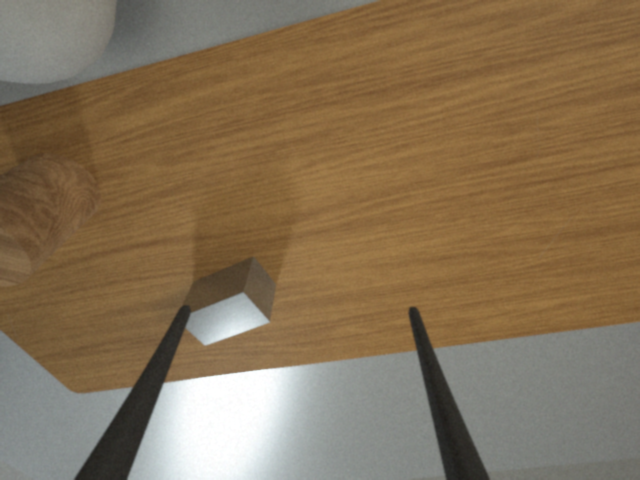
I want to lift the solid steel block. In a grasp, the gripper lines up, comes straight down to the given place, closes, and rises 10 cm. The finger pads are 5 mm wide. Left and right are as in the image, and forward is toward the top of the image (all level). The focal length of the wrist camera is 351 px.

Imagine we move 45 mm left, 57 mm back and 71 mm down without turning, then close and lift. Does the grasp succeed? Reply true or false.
false

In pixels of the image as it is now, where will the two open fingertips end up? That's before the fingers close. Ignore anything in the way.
(174, 288) and (302, 288)

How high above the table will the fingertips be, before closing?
12 mm
